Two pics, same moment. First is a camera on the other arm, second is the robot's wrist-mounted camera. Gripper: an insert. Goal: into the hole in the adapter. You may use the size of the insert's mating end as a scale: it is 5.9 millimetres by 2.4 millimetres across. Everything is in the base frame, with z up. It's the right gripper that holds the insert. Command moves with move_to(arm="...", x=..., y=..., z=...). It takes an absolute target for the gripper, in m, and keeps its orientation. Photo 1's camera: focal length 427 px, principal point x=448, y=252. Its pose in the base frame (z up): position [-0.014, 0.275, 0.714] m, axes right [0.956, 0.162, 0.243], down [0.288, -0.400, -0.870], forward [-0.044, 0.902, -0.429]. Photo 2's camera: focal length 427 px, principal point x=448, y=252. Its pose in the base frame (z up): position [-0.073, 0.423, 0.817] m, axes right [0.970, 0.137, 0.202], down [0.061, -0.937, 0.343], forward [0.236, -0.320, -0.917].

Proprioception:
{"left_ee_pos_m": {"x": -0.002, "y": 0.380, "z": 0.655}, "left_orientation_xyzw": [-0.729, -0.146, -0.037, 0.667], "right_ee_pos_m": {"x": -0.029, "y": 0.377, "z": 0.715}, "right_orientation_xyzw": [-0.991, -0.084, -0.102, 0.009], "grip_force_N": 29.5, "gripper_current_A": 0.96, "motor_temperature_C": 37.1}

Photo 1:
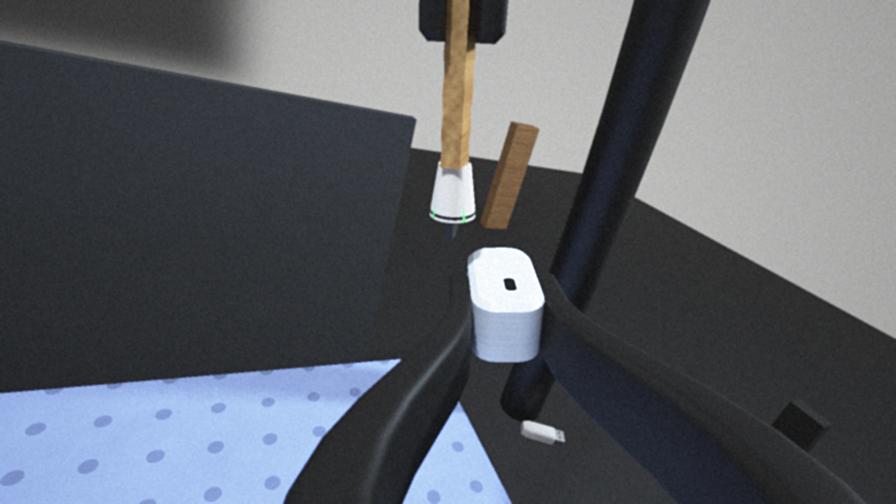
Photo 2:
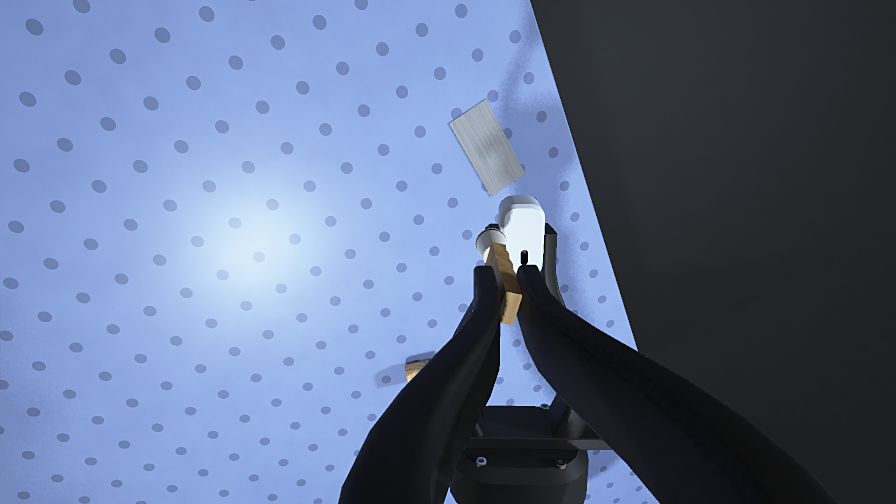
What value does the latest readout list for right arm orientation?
[-0.991, -0.084, -0.102, 0.009]
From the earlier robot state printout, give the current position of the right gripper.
{"x": -0.029, "y": 0.377, "z": 0.715}
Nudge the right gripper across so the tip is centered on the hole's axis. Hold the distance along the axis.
move_to(arm="right", x=-0.013, y=0.368, z=0.719)
